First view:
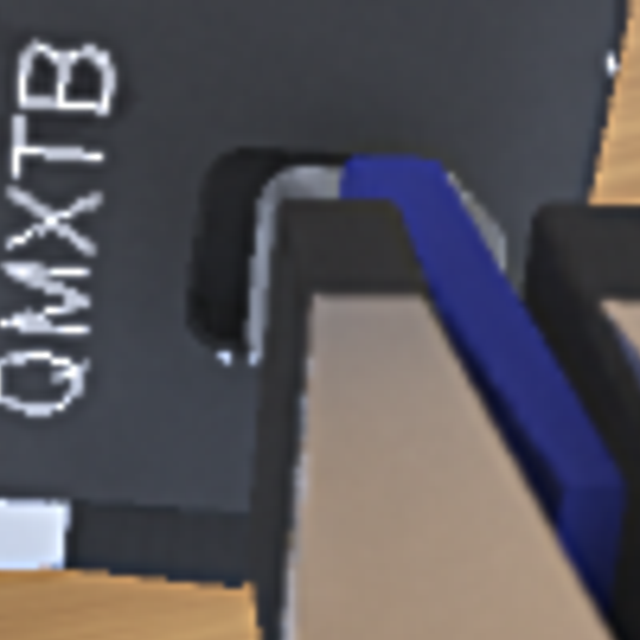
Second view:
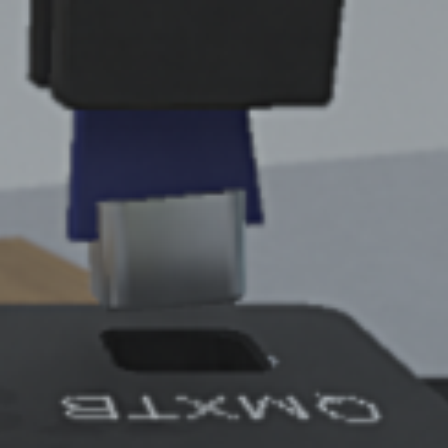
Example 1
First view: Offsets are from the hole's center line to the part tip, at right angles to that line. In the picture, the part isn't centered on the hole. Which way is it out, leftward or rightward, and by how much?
Rightward, 2.4 mm
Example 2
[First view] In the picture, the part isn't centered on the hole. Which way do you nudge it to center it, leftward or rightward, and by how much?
Leftward, 2.4 mm
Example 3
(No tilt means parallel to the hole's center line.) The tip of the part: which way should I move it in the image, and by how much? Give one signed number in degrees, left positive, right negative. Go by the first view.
-8°
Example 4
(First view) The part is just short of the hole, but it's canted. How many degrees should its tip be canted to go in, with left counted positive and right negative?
-8°
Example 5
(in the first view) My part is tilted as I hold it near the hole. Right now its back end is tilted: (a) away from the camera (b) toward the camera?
b
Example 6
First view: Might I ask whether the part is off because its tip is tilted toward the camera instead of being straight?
No
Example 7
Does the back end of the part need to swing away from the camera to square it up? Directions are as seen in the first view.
Yes
